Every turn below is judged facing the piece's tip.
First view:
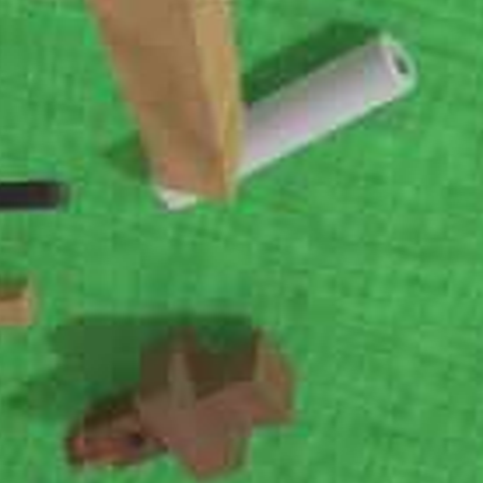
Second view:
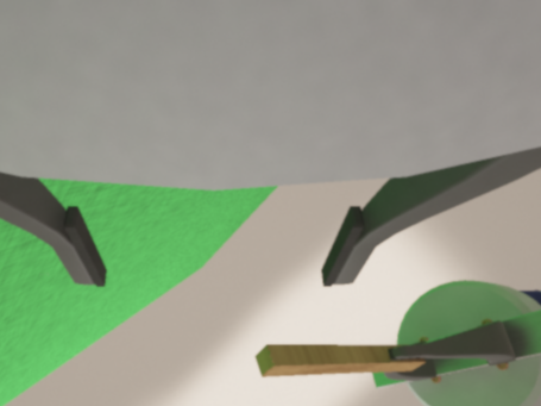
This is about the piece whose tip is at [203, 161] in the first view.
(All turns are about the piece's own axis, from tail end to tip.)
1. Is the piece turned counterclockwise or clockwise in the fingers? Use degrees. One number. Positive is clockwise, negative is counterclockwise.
-15
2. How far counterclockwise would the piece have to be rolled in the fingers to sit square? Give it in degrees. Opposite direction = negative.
-15
